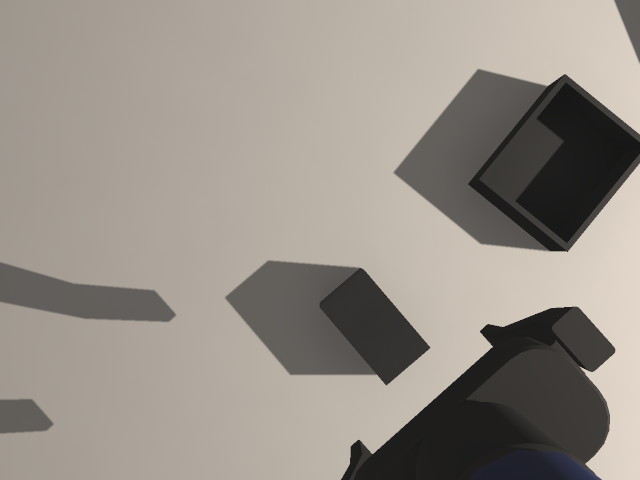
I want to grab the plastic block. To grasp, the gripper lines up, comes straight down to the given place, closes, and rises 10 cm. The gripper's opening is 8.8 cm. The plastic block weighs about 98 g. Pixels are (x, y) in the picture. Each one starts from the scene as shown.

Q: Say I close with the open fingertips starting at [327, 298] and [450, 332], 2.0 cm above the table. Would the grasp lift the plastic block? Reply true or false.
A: false

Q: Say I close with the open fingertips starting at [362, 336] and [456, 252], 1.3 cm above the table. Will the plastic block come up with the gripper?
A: No.

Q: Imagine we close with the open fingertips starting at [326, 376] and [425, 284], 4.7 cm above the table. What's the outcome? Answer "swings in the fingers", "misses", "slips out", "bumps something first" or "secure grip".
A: misses

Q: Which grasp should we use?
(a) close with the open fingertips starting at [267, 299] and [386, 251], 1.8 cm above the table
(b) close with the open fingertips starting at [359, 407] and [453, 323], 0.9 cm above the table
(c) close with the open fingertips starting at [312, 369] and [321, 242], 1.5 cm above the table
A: (b)

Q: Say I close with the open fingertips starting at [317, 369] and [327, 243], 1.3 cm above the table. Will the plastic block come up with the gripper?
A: No.

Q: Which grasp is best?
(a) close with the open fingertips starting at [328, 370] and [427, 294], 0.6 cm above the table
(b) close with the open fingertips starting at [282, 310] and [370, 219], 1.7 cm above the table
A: (a)
